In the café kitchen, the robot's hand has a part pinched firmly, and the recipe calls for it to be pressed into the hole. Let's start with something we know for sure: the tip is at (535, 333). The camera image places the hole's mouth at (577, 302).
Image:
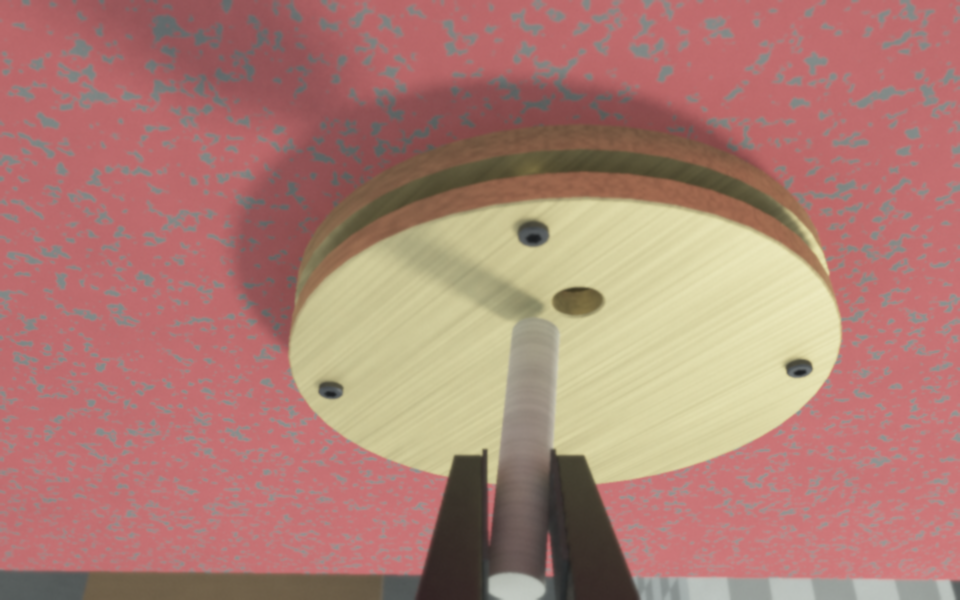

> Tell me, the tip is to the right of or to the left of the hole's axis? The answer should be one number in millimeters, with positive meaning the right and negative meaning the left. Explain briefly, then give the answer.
Tip at (535, 333), hole at (577, 302)
Gap along the axis ≈ 4.0 mm
Pushed straight in, it lands at (535, 316)
Its miss has a component of 43.1 px to the left
Scale that way ≈ 5.14 px/mm
Offset = 43.1 / 5.14 = 8.4 mm
Answer: -8.4
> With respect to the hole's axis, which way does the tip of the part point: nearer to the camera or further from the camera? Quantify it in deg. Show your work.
If it were straight, the part would be seen about 57° from end-on
It's seen about 48° from end-on
Its tail end leans 57 - 48 = 9° nearer to the camera, so its tip points further from the camera
Answer: further, 9 deg
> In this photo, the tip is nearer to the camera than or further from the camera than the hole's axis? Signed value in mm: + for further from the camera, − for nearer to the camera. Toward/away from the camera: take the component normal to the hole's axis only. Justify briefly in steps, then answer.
Tip at (535, 333), hole at (577, 302)
Gap along the axis ≈ 4.0 mm
Pushed straight in, it lands at (535, 316)
Its miss has a component of 11.6 px further from the camera
Scale that way ≈ 2.88 px/mm
Offset = 11.6 / 2.88 = 4.0 mm
Answer: 4.0
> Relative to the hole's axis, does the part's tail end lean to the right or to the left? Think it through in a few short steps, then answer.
Tip at (535, 333)
50 mm back along its center line: (516, 569)
If it were straight, that would be at (546, 589)
The difference has a component of 26.9 px to the left
At about 6.2 px/mm, that's 26.9 / 6.2 = 4.3 mm
Its tail end leans asin(4.3 / 50) = 5° that way, so its tip points to the right
Answer: left
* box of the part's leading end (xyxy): [511, 317, 559, 349]
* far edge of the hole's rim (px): (577, 317)
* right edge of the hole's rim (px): (603, 301)
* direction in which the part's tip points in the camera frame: [0.10, -0.72, 0.69]
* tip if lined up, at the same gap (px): (578, 320)
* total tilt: 10 deg
